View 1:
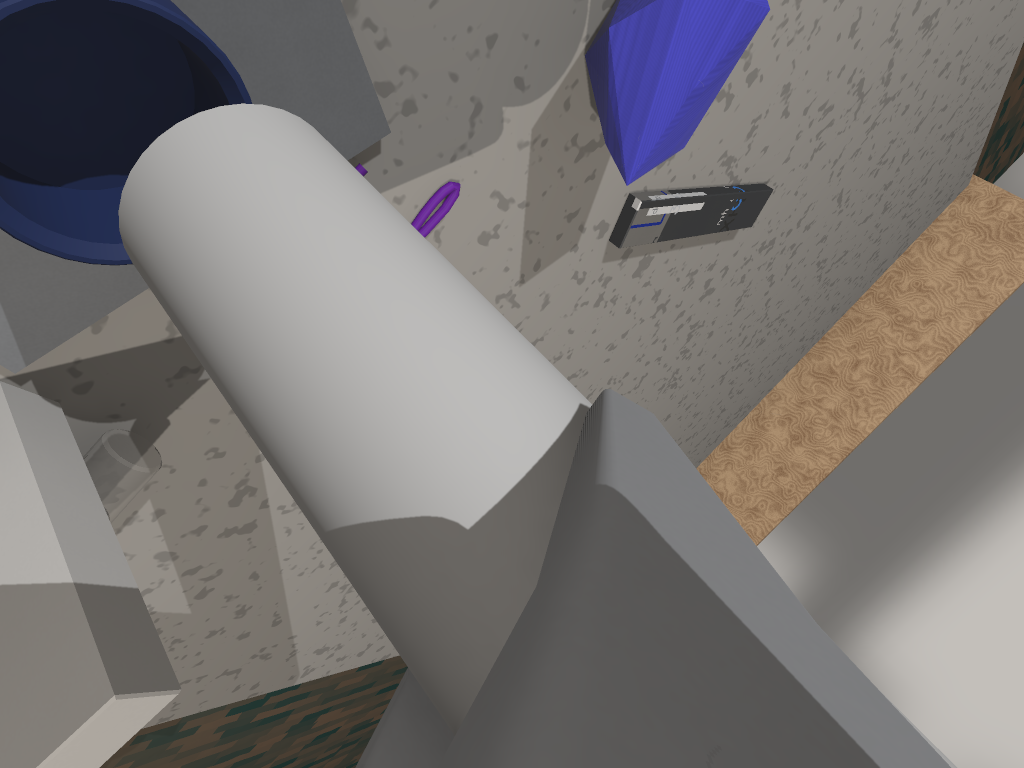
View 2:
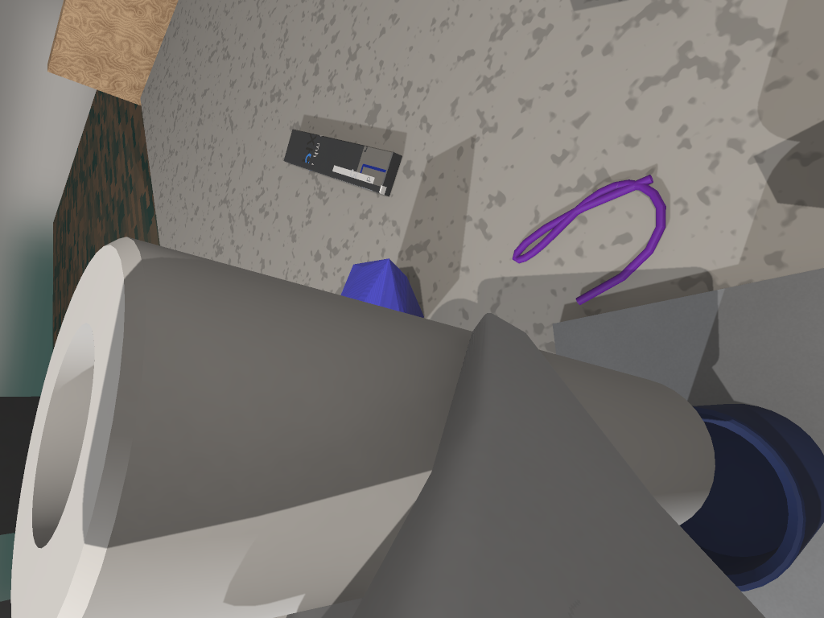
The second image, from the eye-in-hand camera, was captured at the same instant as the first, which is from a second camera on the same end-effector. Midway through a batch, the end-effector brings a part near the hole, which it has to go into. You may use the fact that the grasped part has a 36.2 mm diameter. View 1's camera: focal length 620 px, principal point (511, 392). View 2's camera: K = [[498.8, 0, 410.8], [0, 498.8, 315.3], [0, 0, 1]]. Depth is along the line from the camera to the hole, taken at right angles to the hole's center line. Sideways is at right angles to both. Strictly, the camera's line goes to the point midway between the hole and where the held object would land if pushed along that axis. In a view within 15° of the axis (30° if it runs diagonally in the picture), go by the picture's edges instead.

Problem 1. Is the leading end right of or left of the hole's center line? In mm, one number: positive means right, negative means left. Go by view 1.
10.5
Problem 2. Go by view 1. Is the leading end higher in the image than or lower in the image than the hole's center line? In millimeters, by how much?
lower, 9.6 mm
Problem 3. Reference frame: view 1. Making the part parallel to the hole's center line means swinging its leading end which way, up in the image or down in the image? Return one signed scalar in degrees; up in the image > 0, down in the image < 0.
-5
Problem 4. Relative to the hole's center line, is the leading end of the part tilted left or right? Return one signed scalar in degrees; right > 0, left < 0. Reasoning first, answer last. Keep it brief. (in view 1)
Leading end at (241, 212)
50 mm back along its center line: (419, 424)
If it were straight, that would be at (405, 412)
The difference has a component of 11.8 px right
At about 7.63 px/mm, that's 11.8 / 7.63 = 1.5 mm
Its back end leans asin(1.5 / 50) = 2° that way, so its leading end points left
=> -2
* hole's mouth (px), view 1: (121, 146)
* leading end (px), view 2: (631, 451)
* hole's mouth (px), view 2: (694, 495)
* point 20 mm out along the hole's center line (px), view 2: (665, 509)
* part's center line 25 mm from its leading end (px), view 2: (580, 449)
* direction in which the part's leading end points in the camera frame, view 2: [0.73, 0.20, 0.66]
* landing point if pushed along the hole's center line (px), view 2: (651, 447)
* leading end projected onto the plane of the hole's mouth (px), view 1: (211, 175)
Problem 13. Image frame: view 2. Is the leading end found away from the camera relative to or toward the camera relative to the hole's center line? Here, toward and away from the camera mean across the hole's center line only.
away
